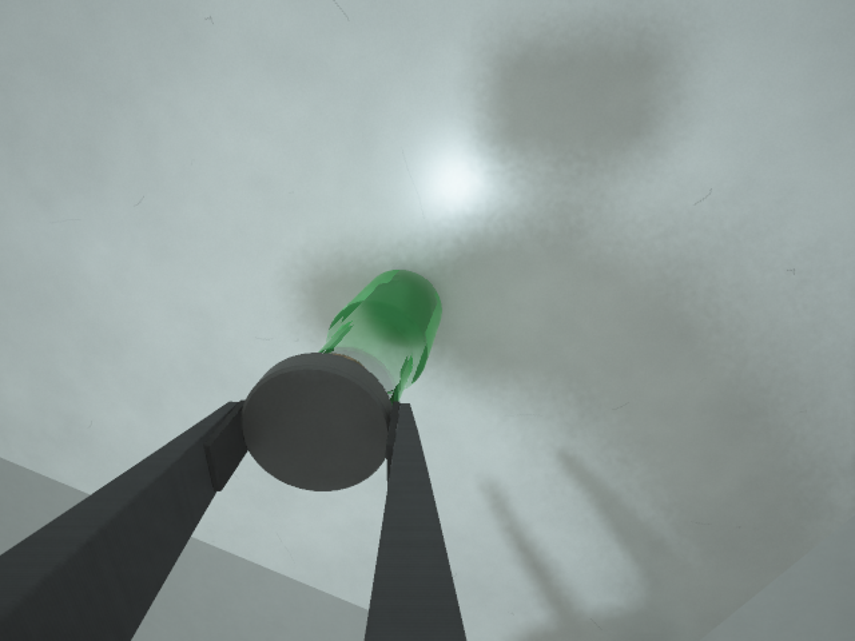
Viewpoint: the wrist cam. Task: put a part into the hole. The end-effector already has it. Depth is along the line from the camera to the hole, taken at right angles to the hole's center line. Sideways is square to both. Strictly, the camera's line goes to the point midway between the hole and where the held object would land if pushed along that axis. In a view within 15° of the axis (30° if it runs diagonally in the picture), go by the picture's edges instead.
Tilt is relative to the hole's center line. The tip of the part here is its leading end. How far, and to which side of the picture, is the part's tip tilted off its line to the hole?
6° to the left
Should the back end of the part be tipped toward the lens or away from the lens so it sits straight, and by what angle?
Away from the lens, 7°
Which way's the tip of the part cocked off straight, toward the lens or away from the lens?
Away
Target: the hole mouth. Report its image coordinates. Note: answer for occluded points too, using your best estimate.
(350, 390)
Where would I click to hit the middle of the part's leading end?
(335, 389)
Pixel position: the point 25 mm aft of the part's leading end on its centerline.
(317, 430)
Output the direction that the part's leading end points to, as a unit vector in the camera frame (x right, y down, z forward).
[0.00, -0.35, 0.94]
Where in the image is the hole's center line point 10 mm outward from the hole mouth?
(340, 406)
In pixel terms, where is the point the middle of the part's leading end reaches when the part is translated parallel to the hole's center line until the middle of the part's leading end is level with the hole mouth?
(337, 385)
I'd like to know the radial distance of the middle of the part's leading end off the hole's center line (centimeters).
0.48 cm
